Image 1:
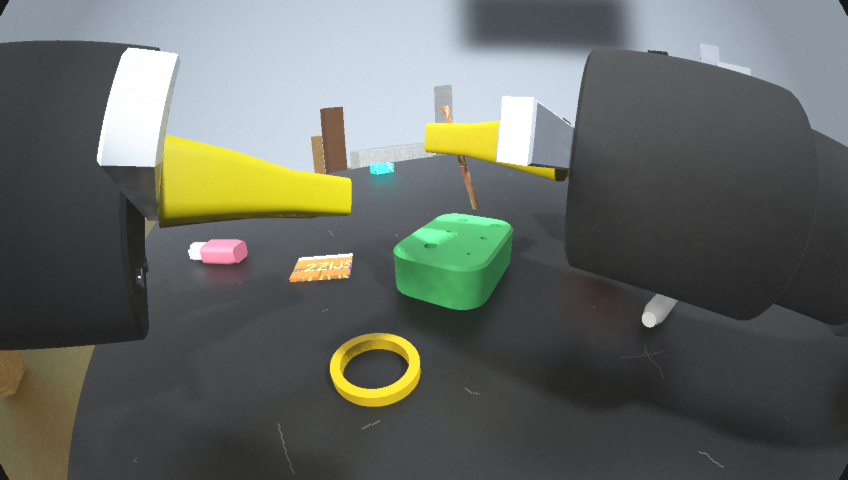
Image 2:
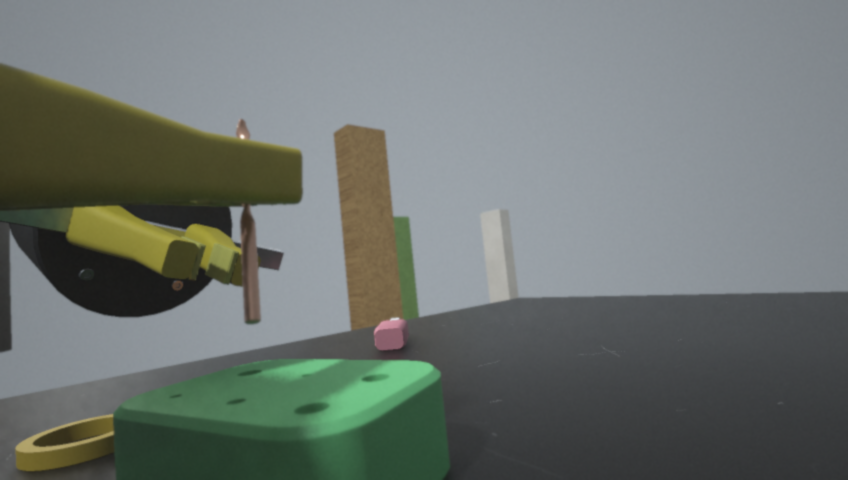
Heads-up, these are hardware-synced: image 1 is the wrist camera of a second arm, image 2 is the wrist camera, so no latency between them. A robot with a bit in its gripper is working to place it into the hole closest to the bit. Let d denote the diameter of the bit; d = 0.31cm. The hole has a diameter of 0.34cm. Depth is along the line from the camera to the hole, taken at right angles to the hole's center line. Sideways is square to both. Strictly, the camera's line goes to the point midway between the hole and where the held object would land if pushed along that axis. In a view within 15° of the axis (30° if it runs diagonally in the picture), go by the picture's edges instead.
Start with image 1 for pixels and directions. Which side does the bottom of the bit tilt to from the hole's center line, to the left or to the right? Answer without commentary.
Right
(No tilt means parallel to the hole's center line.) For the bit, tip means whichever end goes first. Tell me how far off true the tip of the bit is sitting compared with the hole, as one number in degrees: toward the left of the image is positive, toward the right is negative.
-16°
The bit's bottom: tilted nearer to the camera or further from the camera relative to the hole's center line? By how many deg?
Further, 9°
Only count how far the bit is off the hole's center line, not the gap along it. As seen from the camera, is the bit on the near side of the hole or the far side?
far
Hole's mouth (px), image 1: (484, 238)
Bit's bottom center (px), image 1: (476, 208)
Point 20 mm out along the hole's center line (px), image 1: (485, 196)
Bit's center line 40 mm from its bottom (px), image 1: (450, 124)
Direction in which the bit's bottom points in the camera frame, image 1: [0.32, 0.83, 0.46]
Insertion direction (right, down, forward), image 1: [0.03, 0.92, 0.40]
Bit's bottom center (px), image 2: (252, 322)
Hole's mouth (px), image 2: (236, 401)
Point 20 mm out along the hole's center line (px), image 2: (228, 292)
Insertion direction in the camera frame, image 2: [0.10, 0.99, -0.07]
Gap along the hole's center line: 13.7 mm
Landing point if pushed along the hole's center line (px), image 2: (258, 394)
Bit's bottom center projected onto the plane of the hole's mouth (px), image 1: (475, 236)
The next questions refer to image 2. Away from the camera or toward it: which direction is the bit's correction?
Toward the camera.
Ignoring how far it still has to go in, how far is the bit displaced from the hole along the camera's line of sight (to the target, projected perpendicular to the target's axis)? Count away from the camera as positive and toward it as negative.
+2.6 mm
